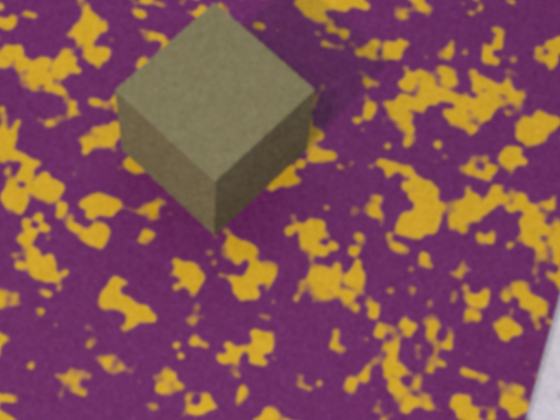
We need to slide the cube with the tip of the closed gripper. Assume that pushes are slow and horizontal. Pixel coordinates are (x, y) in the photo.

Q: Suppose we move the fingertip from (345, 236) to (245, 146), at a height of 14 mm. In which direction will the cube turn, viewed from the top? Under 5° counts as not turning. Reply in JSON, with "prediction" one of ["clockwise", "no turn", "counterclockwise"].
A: {"prediction": "no turn"}
